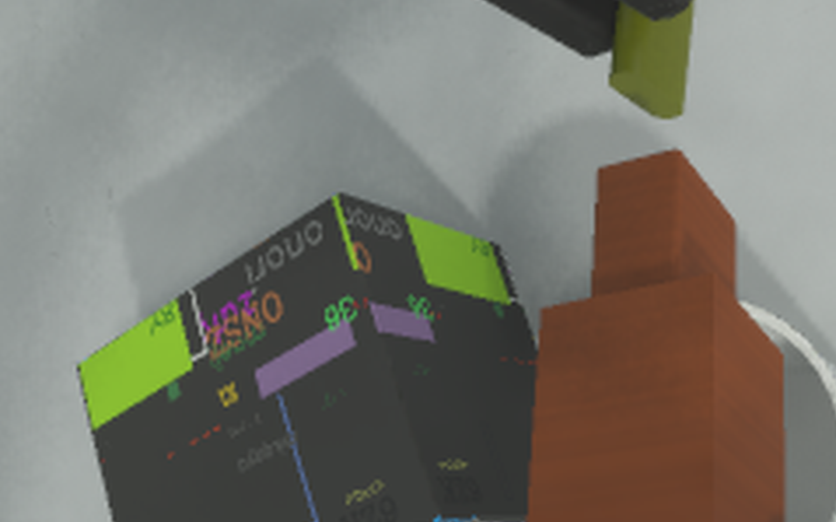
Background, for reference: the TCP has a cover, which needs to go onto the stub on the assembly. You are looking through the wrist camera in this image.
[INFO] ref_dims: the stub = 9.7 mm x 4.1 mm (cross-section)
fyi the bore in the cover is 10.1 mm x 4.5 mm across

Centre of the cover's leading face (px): (668, 194)
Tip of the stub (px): (646, 96)
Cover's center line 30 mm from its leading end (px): (662, 494)
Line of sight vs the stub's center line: 59°
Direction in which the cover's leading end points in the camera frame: [0.02, -0.88, 0.47]
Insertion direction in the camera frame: [0.10, -0.92, 0.38]

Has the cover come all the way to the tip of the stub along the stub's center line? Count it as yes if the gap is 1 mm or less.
No
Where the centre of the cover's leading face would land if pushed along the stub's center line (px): (679, 86)

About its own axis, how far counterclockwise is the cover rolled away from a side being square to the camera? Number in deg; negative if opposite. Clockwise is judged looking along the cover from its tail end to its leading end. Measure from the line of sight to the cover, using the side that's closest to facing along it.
25

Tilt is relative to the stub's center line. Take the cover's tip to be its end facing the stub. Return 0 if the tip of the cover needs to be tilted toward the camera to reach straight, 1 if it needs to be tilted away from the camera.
0

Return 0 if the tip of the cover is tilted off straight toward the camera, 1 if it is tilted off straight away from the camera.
1

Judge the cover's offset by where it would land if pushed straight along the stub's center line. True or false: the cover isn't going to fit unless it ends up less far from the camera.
False

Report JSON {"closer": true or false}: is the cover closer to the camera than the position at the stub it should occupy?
{"closer": true}

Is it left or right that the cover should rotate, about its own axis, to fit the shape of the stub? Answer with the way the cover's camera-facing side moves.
Left

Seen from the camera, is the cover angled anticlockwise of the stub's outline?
No

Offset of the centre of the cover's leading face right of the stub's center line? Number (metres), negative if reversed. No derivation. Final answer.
0.0032

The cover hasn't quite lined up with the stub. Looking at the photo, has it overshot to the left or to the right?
It has overshot to the right.
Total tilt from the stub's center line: 7°
